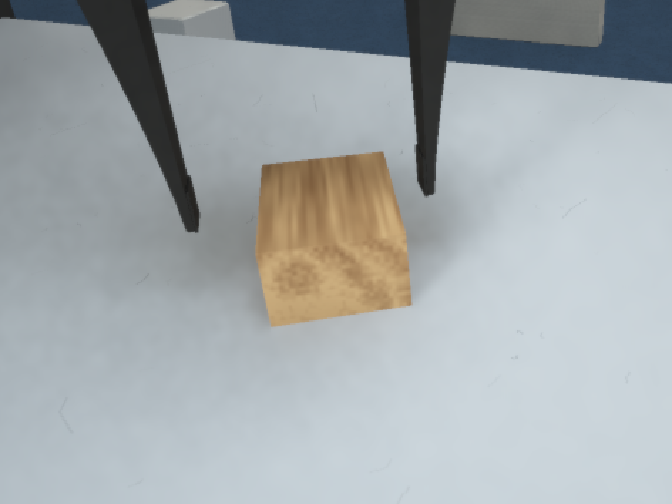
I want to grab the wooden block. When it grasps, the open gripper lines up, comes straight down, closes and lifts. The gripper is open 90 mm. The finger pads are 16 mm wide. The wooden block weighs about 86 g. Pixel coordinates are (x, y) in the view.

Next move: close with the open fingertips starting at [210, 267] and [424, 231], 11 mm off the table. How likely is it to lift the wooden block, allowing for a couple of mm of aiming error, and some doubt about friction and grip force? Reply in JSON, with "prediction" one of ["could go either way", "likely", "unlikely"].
{"prediction": "likely"}
